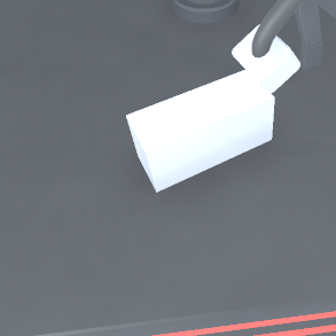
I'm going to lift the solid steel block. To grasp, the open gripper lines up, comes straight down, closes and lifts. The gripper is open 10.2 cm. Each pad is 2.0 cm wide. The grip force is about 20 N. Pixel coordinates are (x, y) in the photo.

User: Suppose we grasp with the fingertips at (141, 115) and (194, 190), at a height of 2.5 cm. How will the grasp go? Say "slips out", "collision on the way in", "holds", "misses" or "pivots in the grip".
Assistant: pivots in the grip
